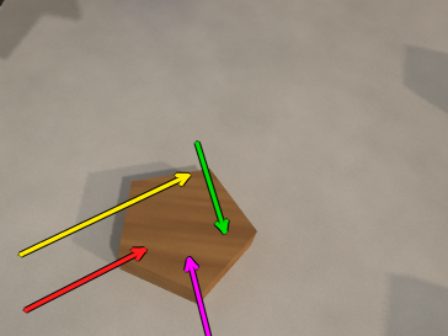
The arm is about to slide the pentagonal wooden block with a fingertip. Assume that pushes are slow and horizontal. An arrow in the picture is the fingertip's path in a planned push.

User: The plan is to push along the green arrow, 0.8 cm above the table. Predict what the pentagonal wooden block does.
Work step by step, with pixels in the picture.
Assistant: The push goes from (197, 143) to (224, 231).
In the picture, it goes mostly down.
The center of mass is at (182, 230).
The push's line passes right of the center of mass.
Pushing down, right of the center of mass, turns it clockwise.
Answer: It slides, and turns clockwise by about 35° (seen from above).
